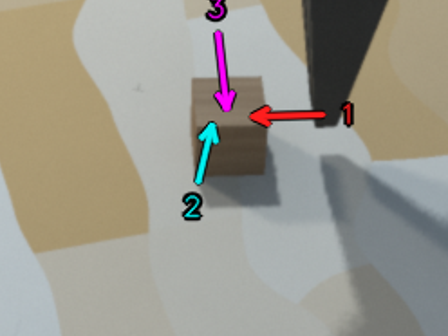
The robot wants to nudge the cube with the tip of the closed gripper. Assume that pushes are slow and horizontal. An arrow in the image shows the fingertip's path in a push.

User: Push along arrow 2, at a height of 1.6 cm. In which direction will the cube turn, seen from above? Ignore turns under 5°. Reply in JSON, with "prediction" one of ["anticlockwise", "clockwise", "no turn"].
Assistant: {"prediction": "clockwise"}
